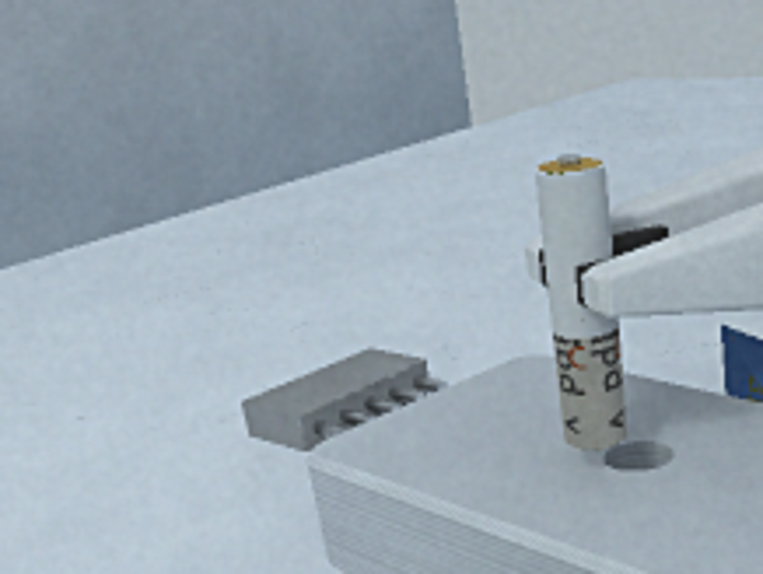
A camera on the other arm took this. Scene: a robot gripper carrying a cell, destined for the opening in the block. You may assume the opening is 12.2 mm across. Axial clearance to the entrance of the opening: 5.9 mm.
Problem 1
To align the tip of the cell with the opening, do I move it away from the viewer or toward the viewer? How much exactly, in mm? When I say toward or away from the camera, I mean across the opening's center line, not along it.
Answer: Away, 4 mm
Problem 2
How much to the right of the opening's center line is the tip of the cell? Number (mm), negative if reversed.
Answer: -7
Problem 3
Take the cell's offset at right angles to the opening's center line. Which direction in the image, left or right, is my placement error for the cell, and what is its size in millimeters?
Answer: Left, 7 mm
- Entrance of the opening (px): (638, 455)
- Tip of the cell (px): (596, 437)
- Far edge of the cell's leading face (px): (595, 425)
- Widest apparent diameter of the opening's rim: 72 px
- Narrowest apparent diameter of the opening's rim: 30 px
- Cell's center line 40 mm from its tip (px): (572, 191)
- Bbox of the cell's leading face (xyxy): [565, 425, 626, 450]
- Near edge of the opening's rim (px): (640, 471)
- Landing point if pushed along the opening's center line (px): (599, 470)
